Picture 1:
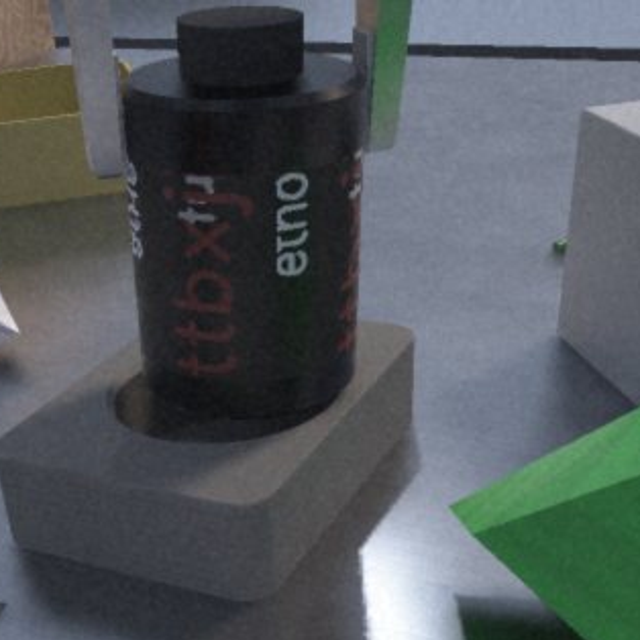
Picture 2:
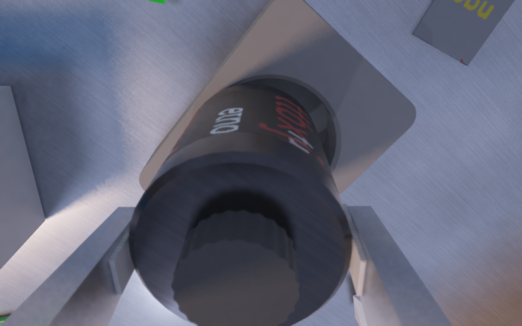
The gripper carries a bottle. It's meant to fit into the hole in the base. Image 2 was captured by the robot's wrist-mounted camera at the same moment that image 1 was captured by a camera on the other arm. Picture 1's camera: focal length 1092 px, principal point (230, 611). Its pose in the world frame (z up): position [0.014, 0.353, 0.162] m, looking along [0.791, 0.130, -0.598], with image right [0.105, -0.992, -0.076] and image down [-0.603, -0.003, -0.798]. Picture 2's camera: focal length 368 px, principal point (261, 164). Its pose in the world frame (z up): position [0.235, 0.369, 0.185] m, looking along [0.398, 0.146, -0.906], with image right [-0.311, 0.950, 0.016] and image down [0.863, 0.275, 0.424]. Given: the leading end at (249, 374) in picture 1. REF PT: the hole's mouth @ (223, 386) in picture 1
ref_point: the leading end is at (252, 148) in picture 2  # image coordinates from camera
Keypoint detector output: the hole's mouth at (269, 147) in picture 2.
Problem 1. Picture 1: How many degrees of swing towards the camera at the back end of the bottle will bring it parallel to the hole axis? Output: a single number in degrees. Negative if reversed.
-0.3

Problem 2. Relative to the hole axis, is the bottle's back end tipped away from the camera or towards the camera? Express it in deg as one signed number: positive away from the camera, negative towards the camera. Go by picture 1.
-0.3

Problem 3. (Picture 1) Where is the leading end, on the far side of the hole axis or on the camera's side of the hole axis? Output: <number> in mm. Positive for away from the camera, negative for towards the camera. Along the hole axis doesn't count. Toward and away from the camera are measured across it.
0.7

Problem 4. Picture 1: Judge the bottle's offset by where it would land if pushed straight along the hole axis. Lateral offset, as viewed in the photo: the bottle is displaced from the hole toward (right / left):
Right

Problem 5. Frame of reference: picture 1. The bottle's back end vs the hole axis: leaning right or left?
Right

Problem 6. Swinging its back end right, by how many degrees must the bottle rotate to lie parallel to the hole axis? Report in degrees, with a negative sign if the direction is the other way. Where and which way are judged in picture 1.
-2.4

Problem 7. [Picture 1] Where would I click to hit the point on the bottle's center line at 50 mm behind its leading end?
(244, 190)

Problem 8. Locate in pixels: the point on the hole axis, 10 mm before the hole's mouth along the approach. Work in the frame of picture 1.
(220, 353)

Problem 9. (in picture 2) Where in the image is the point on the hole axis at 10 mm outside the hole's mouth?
(270, 155)

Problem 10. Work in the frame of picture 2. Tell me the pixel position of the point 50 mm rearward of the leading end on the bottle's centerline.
(245, 205)

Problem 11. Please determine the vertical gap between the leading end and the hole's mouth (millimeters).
2.9 mm

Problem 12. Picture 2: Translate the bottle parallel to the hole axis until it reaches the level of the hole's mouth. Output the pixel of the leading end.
(252, 145)

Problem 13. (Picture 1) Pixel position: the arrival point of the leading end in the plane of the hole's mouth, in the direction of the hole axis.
(249, 383)
